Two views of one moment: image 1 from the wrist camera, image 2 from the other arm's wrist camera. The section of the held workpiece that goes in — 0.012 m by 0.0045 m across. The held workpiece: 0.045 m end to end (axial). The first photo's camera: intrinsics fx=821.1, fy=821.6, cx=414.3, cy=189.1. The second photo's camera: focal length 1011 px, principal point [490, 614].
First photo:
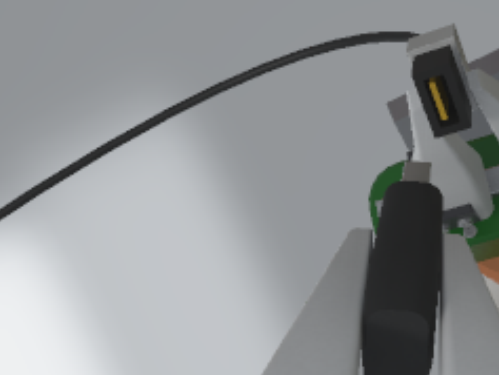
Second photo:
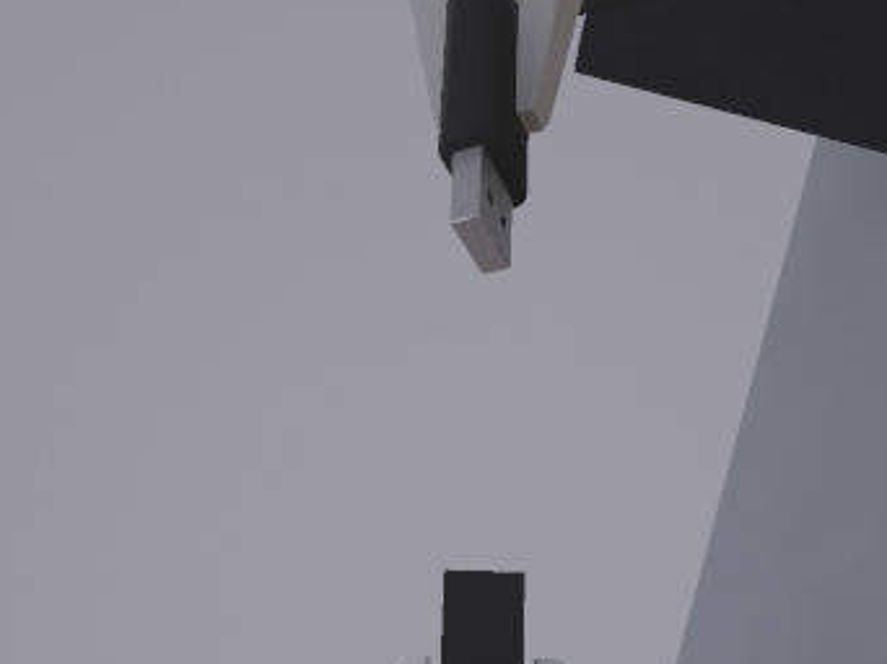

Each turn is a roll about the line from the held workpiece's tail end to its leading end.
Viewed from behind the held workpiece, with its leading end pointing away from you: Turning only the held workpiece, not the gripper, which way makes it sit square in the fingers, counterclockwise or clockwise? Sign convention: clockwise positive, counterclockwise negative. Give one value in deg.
0

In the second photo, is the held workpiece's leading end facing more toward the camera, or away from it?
Toward
